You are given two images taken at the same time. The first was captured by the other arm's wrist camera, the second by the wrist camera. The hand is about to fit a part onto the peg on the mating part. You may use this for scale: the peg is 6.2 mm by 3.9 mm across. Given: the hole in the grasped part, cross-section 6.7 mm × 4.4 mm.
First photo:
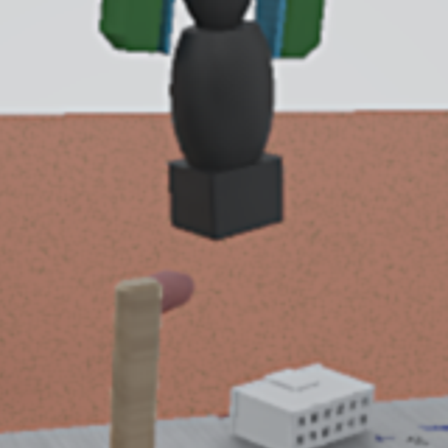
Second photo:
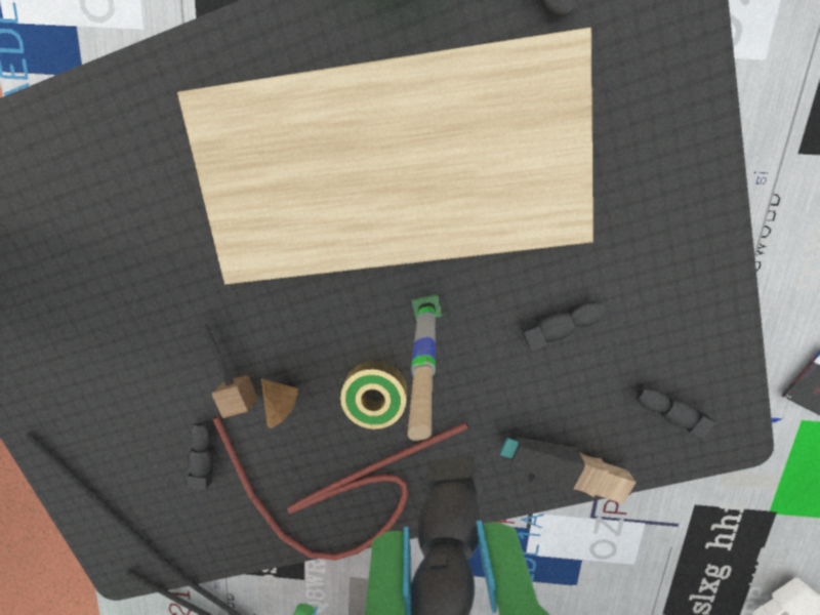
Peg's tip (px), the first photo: x=138, y=281
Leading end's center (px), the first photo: x=227, y=224
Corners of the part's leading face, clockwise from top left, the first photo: x=168, y=227, x=239, y=207, x=287, y=222, x=214, y=243
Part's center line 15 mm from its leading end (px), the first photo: x=222, y=102
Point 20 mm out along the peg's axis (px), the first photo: x=145, y=119
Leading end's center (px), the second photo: x=455, y=472
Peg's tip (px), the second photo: x=419, y=434
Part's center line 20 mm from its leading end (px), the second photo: x=448, y=536
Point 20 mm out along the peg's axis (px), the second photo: x=416, y=485
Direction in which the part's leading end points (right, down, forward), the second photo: [0.17, -0.31, 0.94]
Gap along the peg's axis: 8 mm
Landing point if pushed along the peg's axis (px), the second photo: x=453, y=453
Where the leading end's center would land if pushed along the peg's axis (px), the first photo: x=223, y=288
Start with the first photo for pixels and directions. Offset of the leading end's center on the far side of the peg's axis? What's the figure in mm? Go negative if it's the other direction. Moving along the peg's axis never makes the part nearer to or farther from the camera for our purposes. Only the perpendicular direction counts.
-1
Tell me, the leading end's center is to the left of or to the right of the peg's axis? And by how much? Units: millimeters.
10 mm right
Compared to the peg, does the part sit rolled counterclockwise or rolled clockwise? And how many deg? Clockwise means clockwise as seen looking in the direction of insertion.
2° counterclockwise
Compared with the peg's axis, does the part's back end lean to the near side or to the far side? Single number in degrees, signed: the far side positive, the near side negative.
-4
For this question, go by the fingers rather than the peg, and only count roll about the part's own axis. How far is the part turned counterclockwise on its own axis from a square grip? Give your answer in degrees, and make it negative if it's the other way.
9
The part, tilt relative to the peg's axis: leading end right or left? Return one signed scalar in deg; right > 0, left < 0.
5
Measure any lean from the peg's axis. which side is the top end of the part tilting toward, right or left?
left
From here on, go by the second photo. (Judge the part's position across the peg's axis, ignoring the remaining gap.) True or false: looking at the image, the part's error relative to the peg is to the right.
True
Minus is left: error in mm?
9 mm
